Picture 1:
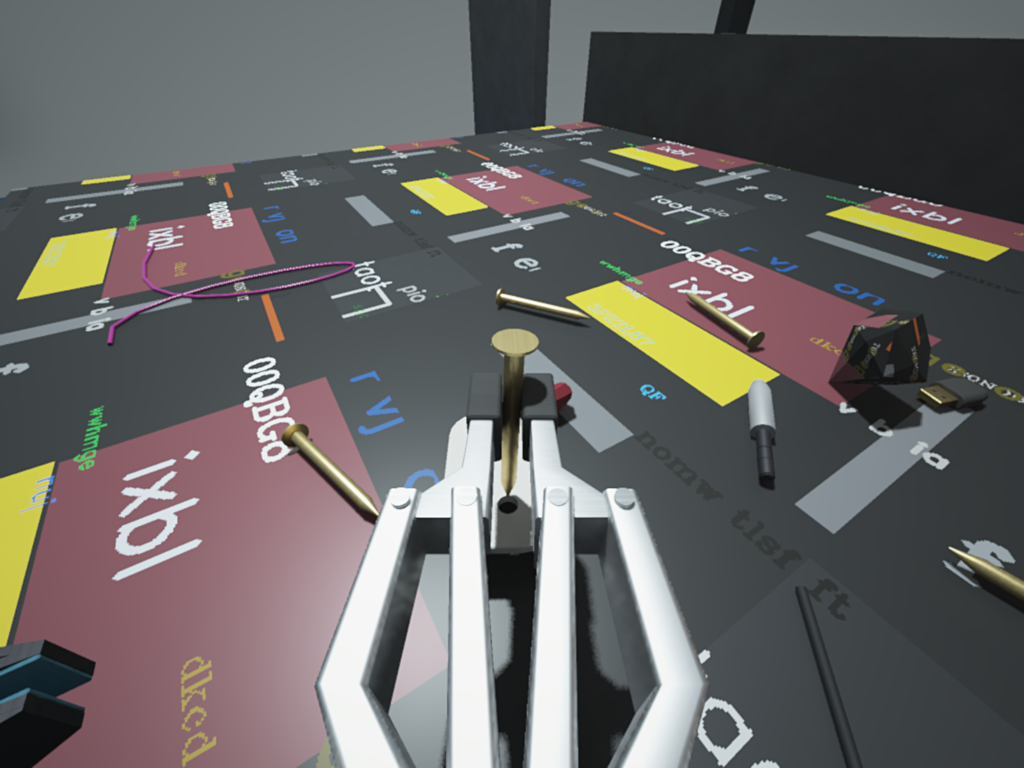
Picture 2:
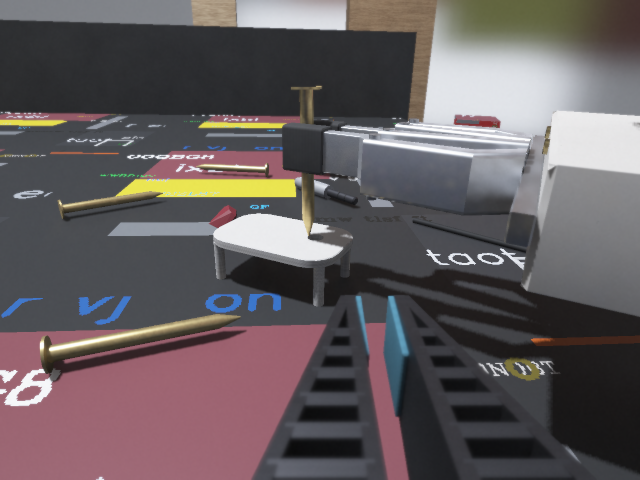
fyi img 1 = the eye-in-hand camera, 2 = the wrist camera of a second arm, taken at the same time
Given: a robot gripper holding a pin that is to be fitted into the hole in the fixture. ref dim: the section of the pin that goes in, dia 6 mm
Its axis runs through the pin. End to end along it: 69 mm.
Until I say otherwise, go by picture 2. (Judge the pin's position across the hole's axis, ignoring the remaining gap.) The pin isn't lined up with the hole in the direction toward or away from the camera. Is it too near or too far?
Too far

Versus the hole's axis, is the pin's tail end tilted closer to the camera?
No

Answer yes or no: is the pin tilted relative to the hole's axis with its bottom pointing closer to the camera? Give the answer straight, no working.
Yes

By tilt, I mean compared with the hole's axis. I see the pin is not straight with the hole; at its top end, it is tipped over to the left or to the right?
It is tipped to the left.

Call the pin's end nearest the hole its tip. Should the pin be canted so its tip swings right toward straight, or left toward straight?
Left
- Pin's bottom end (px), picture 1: (507, 495)
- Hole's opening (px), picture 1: (507, 504)
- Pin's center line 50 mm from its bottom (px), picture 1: (512, 393)
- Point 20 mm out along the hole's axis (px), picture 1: (507, 470)
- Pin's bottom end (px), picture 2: (308, 235)
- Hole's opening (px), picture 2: (315, 237)
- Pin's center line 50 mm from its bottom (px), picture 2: (307, 131)
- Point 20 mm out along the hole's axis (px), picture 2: (316, 198)
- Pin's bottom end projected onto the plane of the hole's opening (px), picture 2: (308, 236)
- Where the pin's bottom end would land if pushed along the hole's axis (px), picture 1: (507, 496)
